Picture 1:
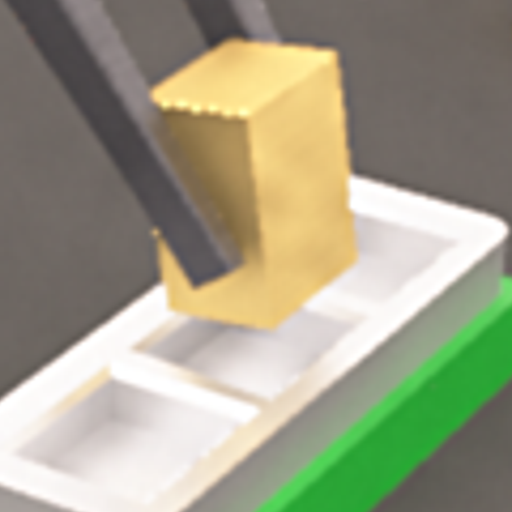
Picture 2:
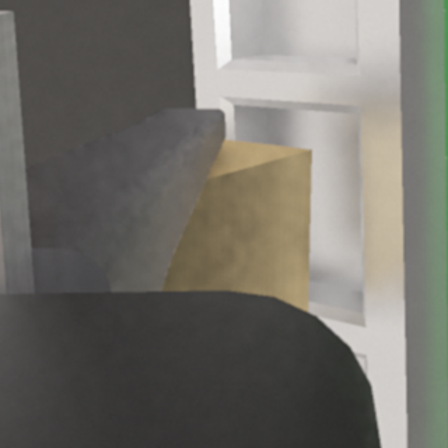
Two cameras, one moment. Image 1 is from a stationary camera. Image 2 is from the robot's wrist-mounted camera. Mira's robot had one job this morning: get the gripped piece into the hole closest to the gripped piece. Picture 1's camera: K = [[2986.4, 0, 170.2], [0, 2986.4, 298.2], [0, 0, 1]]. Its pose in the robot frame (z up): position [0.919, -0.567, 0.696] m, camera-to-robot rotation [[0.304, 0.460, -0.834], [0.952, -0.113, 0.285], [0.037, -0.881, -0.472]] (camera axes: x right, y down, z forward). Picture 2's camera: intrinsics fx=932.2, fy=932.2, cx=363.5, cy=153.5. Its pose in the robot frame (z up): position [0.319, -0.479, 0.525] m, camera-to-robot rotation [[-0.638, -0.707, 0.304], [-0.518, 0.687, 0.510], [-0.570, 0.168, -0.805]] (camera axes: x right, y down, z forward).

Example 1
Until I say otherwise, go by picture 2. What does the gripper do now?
Tilt the gripped piece's back end 9° away from the camera, pivoting on its leading end. Roll it 2° counterclockwise, as seen from its back end. Shift the gripped piece 2 mm towards the camera. Then slide it straight in.
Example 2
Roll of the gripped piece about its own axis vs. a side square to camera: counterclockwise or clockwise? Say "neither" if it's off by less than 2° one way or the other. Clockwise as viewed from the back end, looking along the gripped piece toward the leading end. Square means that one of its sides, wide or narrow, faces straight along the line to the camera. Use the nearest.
Clockwise
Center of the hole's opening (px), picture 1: (250, 332)
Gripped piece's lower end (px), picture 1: (263, 286)
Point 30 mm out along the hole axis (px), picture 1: (256, 210)
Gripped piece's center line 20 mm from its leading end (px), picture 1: (253, 203)
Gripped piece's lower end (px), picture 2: (250, 230)
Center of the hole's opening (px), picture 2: (290, 208)
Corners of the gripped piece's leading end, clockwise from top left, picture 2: (193, 135), (312, 149), (308, 327), (193, 303)
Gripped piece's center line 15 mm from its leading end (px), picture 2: (206, 247)
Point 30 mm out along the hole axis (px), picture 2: (185, 243)
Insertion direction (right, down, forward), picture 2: [0.57, -0.17, 0.80]
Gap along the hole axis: 11 mm
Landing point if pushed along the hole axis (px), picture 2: (285, 217)
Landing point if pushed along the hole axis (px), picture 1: (261, 330)
